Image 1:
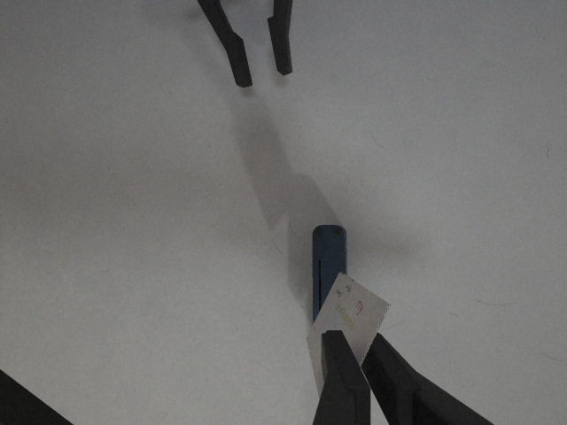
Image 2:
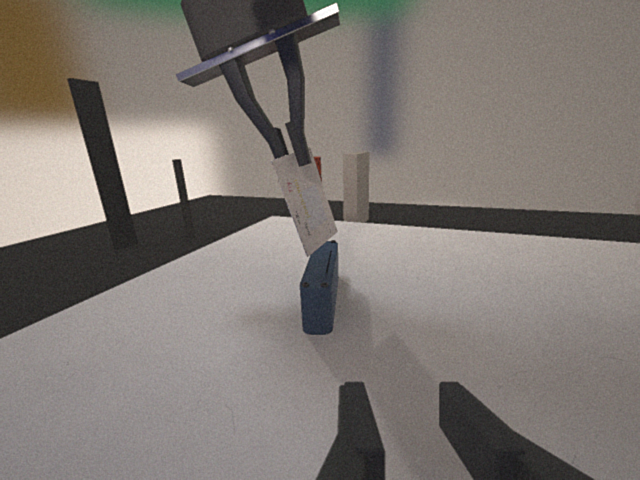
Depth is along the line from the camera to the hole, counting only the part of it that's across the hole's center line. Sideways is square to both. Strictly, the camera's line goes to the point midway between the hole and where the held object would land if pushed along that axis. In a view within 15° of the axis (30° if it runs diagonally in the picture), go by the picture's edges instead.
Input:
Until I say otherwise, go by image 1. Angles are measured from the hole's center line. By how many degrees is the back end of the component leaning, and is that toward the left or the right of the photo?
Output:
14°, toward the right.

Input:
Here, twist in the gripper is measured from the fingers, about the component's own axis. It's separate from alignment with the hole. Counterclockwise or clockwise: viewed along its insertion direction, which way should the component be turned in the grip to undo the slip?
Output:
It should be turned counterclockwise in the grip.

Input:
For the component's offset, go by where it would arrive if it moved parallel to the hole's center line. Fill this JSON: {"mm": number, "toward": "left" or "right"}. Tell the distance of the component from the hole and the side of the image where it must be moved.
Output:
{"mm": 5.5, "toward": "left"}

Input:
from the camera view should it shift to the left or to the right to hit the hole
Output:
to the left

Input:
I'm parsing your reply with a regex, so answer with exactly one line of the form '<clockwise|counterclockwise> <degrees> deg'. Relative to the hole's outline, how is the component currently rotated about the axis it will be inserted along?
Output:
clockwise 28 deg

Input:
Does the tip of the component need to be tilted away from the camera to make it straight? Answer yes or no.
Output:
no

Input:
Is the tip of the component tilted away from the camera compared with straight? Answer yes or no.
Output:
yes

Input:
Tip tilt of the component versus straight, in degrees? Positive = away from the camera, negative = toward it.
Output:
+8°
